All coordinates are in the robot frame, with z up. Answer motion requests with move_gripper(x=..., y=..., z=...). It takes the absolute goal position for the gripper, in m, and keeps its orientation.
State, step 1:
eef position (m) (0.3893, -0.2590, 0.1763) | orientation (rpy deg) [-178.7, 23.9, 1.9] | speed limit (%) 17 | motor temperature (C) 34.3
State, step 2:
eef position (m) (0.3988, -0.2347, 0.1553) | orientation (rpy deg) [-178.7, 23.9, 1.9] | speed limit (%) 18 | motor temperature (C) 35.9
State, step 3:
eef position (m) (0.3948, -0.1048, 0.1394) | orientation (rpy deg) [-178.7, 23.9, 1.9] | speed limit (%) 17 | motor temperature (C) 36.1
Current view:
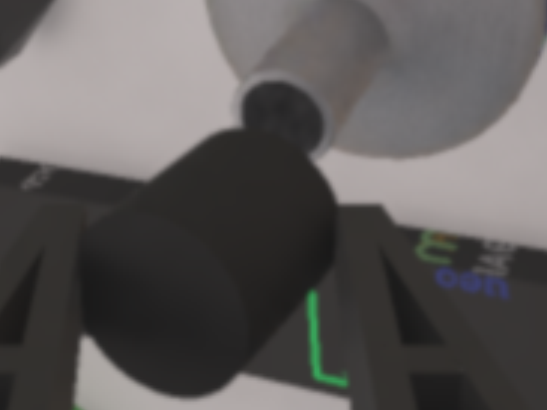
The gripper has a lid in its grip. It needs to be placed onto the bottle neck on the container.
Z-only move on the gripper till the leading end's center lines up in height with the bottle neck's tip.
move_gripper(x=0.3948, y=-0.1048, z=0.1223)
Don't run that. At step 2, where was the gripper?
(0.3988, -0.2347, 0.1553)
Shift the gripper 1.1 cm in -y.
move_gripper(x=0.3948, y=-0.1158, z=0.1394)
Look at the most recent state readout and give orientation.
[-178.7, 23.9, 1.9]
